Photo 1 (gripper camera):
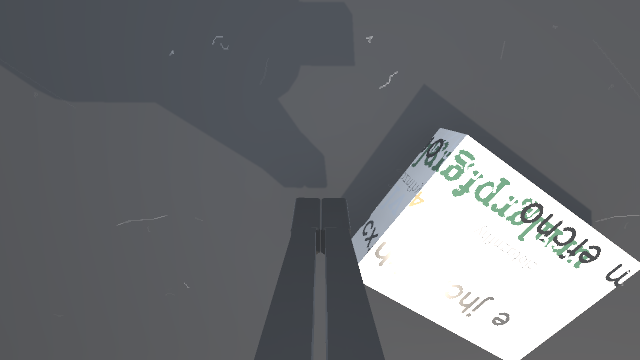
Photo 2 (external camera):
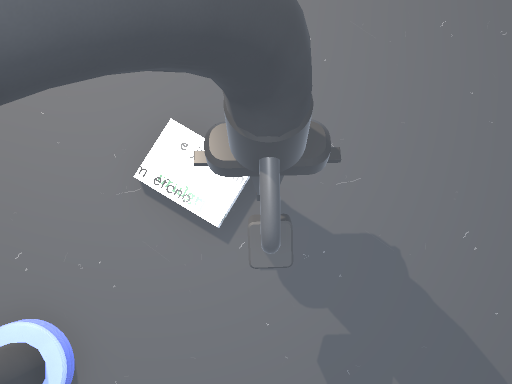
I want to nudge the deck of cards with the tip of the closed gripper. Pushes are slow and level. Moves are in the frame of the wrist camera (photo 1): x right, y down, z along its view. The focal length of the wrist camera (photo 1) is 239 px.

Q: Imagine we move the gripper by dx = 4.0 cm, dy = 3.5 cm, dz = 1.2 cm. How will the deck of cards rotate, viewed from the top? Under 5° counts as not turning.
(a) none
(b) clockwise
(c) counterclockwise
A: c
